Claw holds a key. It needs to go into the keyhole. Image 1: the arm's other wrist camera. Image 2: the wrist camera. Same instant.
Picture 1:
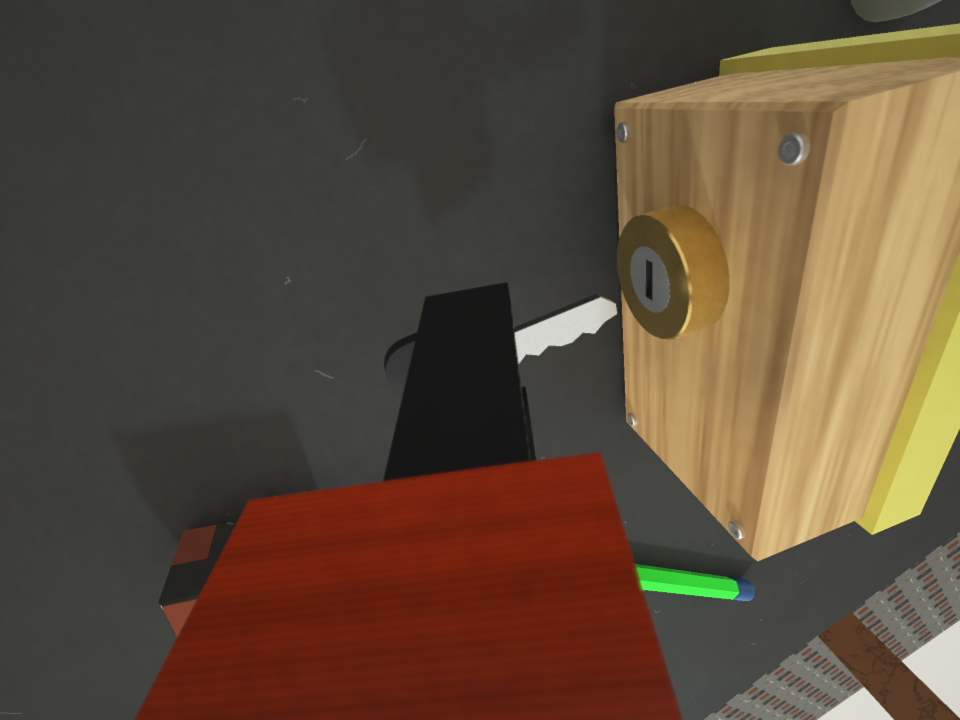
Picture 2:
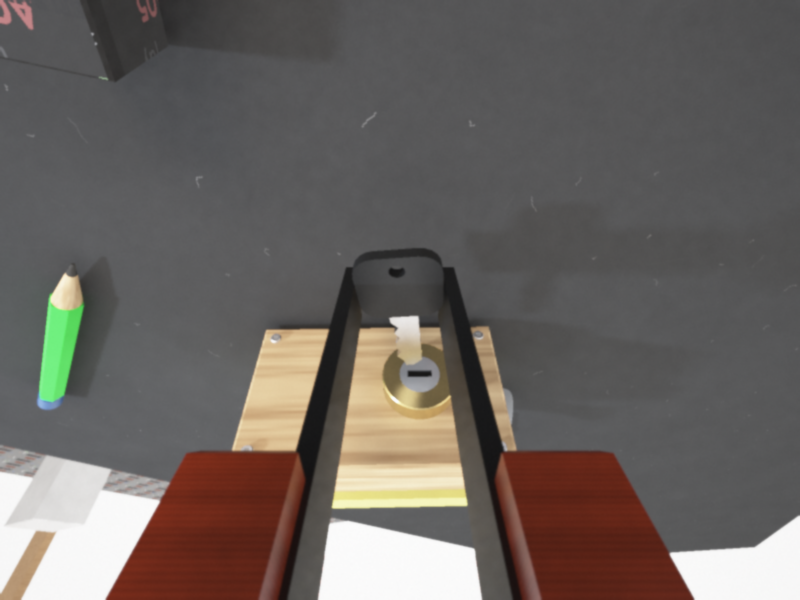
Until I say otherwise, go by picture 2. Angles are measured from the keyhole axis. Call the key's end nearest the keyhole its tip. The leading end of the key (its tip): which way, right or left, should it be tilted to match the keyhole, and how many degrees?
Left, 5°
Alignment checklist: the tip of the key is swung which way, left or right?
right
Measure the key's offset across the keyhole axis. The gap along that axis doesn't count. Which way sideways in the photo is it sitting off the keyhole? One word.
left
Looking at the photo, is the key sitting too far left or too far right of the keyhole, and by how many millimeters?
Too far left, 4 mm
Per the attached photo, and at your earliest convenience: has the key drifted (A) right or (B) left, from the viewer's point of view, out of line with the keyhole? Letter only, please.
B
